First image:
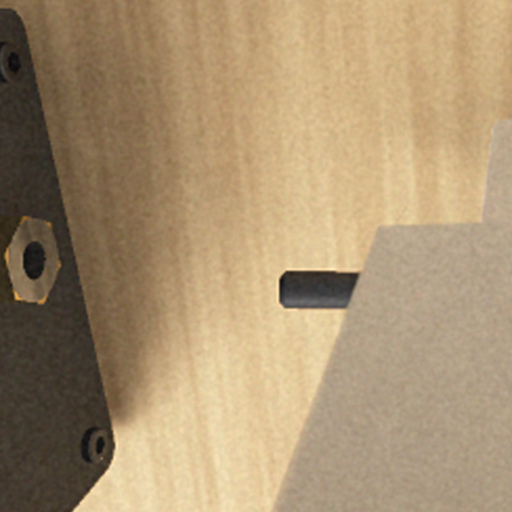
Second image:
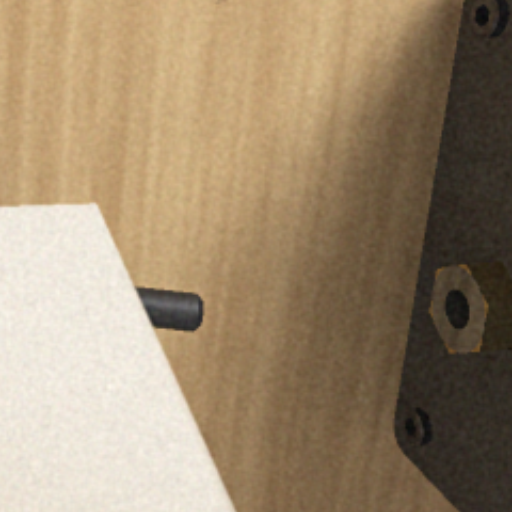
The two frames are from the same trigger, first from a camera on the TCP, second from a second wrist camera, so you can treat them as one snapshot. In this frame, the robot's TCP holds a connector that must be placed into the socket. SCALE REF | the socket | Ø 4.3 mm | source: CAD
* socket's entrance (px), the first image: (33,260)
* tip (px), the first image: (280,289)
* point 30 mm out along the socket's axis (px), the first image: (299,264)
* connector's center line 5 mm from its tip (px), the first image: (328,290)
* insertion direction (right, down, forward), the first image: [-0.99, -0.01, 0.15]
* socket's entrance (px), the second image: (457,309)
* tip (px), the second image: (200,313)
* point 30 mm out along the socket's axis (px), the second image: (176,330)
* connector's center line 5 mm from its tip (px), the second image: (150,307)
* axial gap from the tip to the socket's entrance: 2.8 cm
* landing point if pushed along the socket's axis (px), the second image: (467,293)
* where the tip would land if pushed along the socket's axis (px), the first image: (33,284)
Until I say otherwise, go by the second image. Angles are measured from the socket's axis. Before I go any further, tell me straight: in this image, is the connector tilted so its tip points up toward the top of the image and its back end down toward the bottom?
No
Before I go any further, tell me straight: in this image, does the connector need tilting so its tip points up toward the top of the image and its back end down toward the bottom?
Yes
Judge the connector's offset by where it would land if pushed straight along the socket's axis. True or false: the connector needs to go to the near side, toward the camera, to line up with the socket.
False
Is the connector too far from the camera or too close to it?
Too close to the camera, by 2 mm.
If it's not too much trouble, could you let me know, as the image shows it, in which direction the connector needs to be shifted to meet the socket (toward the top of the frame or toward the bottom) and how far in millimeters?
Toward the bottom of the frame, 2 mm
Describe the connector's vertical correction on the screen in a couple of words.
Move it down
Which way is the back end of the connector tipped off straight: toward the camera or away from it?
The back end is tipped away from the camera.
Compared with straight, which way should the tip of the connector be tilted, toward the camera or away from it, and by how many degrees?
Away from the camera, 9°
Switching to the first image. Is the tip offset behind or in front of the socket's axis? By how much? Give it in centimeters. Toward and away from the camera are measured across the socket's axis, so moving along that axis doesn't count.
0.0 cm
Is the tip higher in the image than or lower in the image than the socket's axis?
lower
